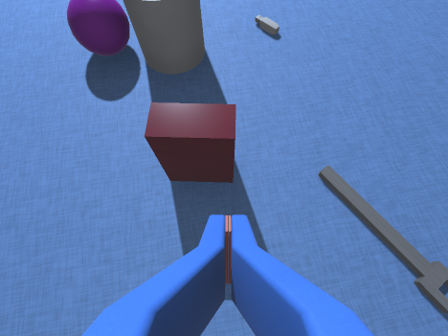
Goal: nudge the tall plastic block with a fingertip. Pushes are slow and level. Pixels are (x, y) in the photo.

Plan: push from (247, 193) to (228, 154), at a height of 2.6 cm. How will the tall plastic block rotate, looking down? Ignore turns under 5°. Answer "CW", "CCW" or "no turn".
CCW
